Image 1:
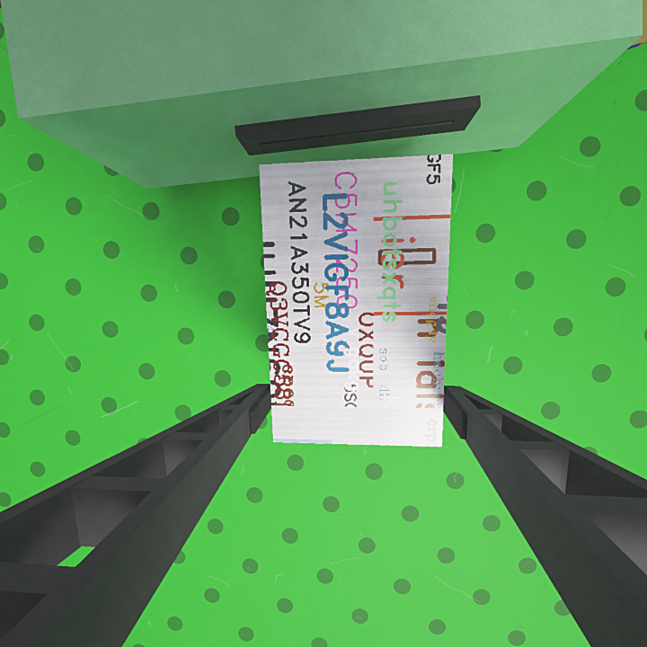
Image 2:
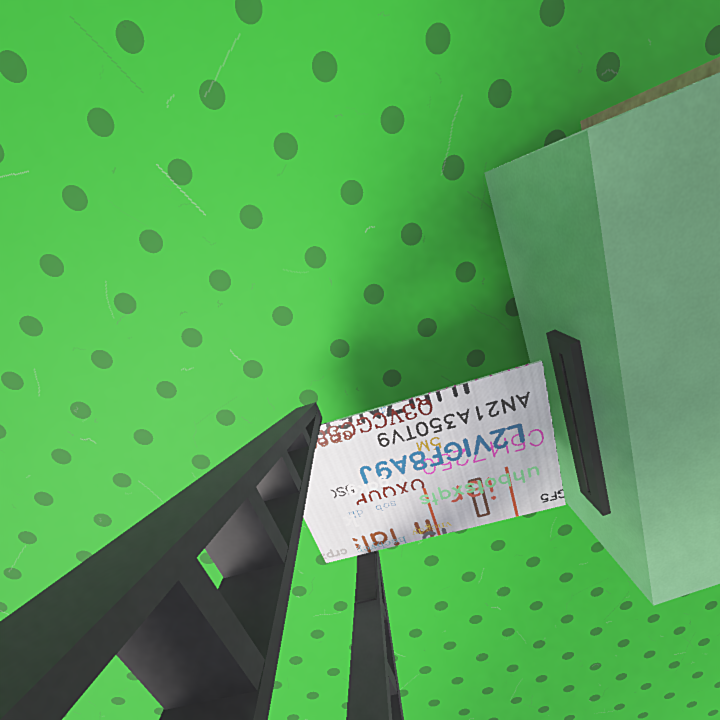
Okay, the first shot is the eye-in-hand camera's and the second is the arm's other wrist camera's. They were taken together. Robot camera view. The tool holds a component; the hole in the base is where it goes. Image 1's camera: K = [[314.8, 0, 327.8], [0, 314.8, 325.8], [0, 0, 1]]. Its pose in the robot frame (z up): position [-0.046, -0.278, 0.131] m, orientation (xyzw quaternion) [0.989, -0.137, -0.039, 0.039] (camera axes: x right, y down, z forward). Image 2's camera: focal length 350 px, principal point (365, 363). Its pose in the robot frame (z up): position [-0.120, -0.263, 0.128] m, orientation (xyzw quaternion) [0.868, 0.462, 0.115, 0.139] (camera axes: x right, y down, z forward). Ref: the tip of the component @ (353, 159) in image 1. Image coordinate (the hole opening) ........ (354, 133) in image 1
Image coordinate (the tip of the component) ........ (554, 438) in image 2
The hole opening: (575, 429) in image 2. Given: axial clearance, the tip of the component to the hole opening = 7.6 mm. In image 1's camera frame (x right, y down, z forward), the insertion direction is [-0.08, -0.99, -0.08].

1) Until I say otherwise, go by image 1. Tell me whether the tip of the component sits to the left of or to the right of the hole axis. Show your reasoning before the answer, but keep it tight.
Tip at (353, 159), hole at (354, 133)
Gap along the axis ≈ 7.6 mm
Pushed straight in, it lands at (351, 131)
Its miss has a component of 2.9 px left
Scale that way ≈ 3.6 px/mm
Offset = 2.9 / 3.6 = 0.8 mm
Answer: Left

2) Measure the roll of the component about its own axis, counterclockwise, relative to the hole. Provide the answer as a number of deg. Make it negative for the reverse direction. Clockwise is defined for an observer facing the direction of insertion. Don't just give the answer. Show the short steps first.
Across its tip, its midline runs from (264, 164) to (447, 154)
Matched to the hole, that would run from (263, 163) to (446, 155)
So it's rolled about 1° counterclockwise
Answer: +1

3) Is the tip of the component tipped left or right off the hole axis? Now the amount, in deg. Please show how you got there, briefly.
Tip at (353, 159)
50 mm back along its center line: (354, 334)
If it were straight, that would be at (365, 335)
The difference has a component of 11.3 px left
At about 3.35 px/mm, that's 11.3 / 3.35 = 3.4 mm
Its rear end leans asin(3.4 / 50) = 4° that way, so its tip points right
Answer: Right, 4°

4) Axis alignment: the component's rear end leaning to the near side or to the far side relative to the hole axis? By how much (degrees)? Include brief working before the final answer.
If it were straight, the component would be seen about 67° from end-on
It's seen about 71° from end-on
Its rear end leans 71 - 67 = 4° to the far side, so its tip points to the near side
Answer: Far side, 4°
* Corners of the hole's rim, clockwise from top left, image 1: (262, 143), (450, 120), (448, 123), (264, 145)
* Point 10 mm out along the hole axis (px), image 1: (356, 169)
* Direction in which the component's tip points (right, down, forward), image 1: [-0.02, -0.99, -0.16]
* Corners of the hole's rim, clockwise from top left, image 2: (559, 356), (562, 358), (589, 491), (587, 489)
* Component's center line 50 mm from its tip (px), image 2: (400, 478)
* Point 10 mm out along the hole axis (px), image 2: (545, 440)
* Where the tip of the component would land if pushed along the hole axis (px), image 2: (577, 429)
